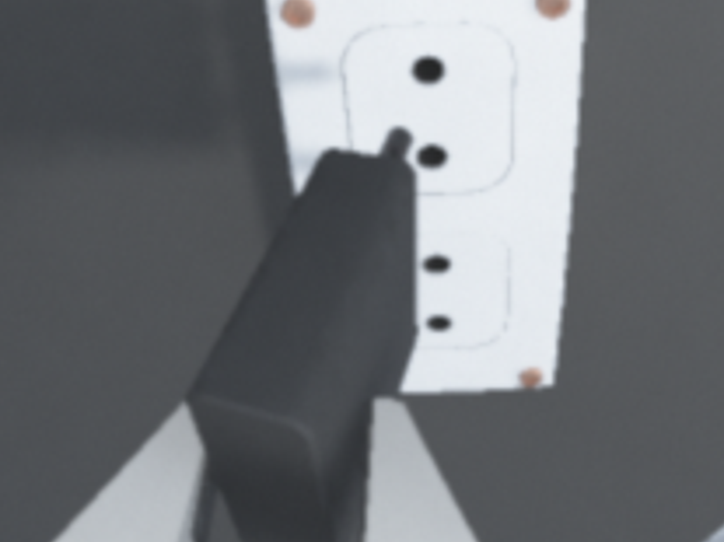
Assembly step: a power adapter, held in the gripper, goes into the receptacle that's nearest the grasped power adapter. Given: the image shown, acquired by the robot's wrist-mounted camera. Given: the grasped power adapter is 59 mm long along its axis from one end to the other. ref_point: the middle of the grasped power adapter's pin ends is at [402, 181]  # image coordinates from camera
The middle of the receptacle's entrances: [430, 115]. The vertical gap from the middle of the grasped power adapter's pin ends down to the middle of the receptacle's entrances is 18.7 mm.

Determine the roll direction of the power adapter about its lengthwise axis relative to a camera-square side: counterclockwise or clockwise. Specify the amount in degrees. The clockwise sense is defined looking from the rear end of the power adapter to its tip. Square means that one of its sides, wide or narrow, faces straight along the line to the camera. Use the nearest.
Counterclockwise, 17.1°
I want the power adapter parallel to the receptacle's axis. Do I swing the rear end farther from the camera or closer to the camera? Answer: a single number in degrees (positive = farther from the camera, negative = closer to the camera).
-1.4
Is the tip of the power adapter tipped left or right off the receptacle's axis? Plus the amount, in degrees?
Right, 13.6°
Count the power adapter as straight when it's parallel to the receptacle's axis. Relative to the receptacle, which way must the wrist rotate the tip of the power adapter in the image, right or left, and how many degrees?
Left, 13.6 degrees
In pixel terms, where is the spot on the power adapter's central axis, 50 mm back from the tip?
[295, 439]
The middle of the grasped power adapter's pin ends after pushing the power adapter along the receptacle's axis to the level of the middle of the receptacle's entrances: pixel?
[404, 116]
